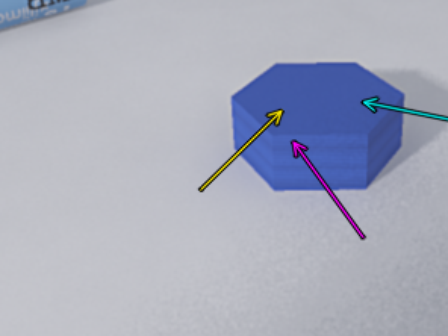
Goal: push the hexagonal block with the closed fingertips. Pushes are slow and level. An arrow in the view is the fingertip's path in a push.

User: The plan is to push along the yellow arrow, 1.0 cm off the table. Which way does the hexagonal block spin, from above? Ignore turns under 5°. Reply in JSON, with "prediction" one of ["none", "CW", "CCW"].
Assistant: {"prediction": "CW"}
